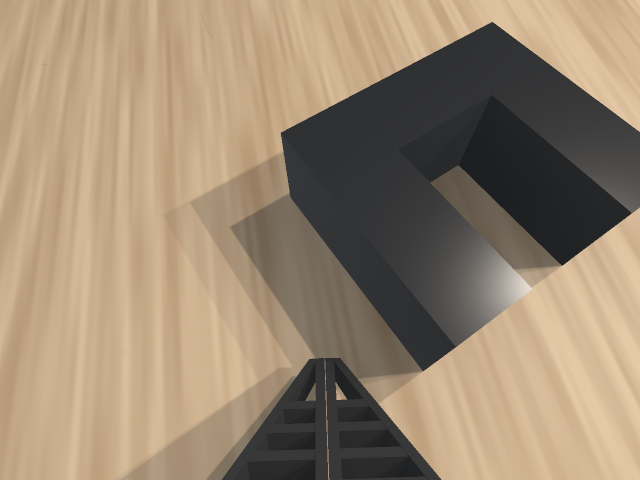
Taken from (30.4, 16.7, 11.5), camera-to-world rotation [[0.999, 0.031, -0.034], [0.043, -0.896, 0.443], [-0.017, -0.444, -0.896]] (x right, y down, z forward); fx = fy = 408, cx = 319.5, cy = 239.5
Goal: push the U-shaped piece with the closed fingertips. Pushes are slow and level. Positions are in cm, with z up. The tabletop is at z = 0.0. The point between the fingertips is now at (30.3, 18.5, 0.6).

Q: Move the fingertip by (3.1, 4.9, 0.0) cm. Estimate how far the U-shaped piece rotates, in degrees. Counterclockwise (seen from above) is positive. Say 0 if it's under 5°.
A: 0

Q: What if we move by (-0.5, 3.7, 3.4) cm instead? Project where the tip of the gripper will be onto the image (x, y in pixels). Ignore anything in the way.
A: (306, 172)

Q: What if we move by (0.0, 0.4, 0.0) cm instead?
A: (325, 351)
